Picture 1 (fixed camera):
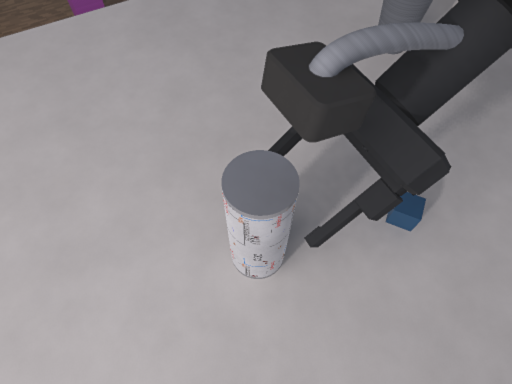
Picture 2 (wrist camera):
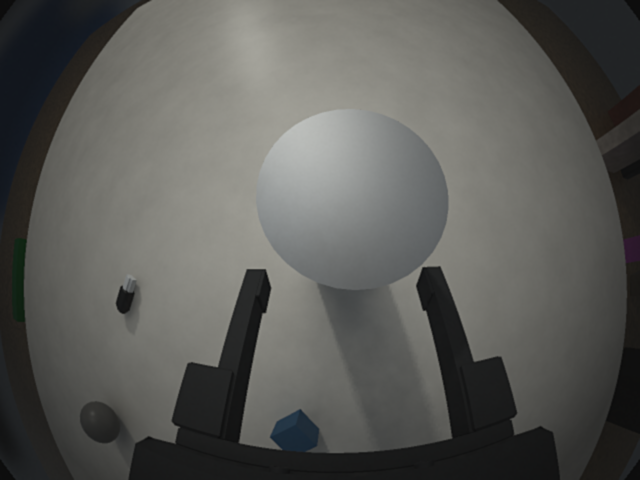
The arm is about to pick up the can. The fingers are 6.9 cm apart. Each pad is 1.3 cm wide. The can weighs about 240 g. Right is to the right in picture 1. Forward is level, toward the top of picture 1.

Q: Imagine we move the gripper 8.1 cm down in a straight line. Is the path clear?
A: No
